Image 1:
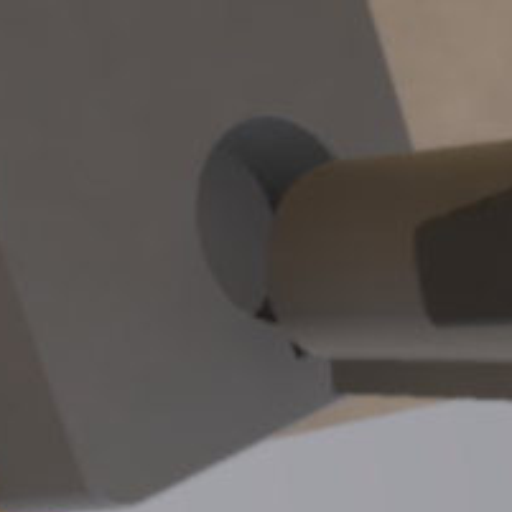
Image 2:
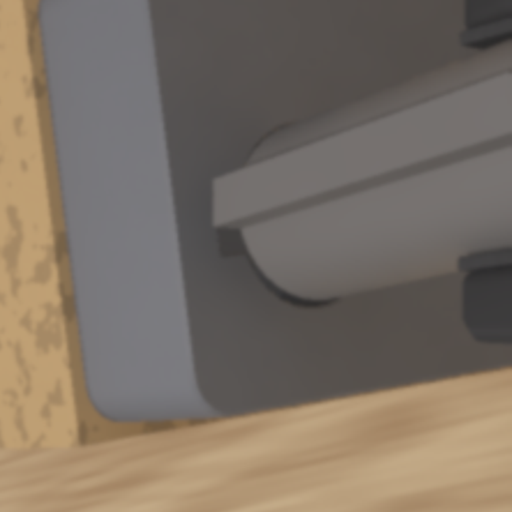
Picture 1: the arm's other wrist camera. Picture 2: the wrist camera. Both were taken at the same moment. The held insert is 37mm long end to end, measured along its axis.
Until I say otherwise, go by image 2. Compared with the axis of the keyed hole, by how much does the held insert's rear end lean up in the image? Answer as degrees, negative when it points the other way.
4
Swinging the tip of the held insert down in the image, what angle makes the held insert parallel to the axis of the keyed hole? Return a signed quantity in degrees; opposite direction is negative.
-4
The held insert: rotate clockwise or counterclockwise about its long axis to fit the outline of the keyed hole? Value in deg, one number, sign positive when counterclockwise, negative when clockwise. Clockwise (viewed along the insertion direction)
10
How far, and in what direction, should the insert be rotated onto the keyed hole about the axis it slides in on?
10 degrees counterclockwise
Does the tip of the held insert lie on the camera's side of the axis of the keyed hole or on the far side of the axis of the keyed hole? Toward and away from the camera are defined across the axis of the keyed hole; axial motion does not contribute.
camera's side
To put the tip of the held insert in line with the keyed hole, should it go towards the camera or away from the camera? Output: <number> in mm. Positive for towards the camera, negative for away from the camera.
-4.7
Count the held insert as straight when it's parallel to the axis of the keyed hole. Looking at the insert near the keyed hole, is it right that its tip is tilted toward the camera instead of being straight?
No
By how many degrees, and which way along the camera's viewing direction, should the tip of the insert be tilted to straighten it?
7° toward the camera
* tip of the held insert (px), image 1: (332, 261)
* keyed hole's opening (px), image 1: (279, 219)
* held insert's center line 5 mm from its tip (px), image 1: (376, 259)
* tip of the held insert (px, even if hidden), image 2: (306, 213)
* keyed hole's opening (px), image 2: (308, 215)
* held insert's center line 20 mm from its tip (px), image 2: (463, 166)
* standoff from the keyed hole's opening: 4.3 mm
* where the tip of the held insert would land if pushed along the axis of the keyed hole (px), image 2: (273, 220)
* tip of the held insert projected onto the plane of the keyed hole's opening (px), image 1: (296, 269)
